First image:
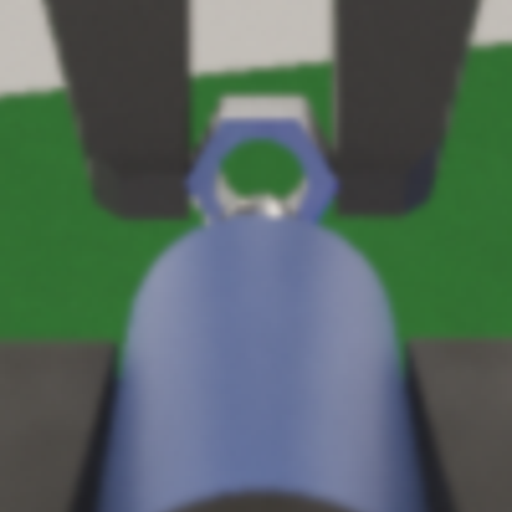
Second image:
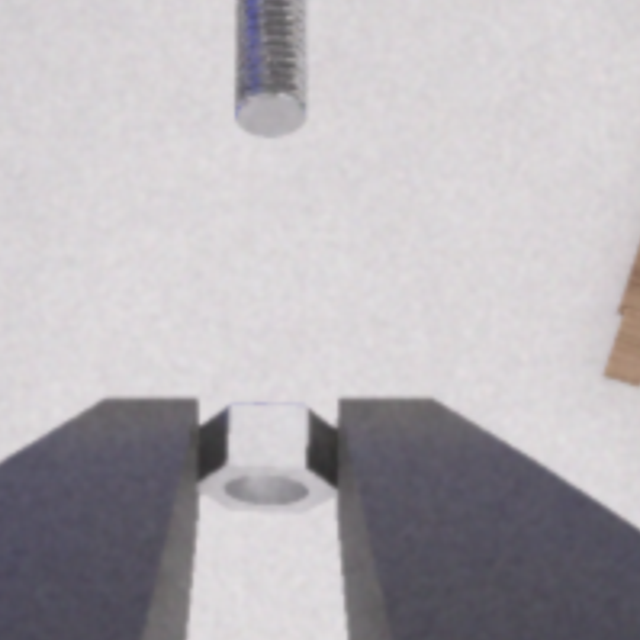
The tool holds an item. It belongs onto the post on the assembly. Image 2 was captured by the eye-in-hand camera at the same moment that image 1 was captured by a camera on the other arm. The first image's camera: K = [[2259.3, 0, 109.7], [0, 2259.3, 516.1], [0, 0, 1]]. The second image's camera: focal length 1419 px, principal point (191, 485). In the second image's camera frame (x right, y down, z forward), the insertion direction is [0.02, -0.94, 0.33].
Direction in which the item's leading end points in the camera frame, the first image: [-0.10, 0.40, -0.91]
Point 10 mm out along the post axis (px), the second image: (270, 229)

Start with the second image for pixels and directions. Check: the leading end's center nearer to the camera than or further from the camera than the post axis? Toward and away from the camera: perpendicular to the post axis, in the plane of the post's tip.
Further

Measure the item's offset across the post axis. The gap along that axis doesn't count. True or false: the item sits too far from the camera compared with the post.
True

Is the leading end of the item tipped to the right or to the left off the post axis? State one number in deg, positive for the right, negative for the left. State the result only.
2.4
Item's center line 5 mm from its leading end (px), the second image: (266, 489)
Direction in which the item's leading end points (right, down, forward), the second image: [0.06, -0.93, 0.35]
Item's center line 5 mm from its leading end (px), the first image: (263, 163)
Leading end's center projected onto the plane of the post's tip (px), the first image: (261, 288)
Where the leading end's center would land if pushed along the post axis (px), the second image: (270, 137)
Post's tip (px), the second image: (270, 118)
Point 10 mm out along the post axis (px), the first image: (260, 200)
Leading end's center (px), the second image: (269, 427)
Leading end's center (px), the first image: (260, 182)
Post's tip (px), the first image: (260, 244)

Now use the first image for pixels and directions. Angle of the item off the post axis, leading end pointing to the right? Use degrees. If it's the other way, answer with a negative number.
-2.4
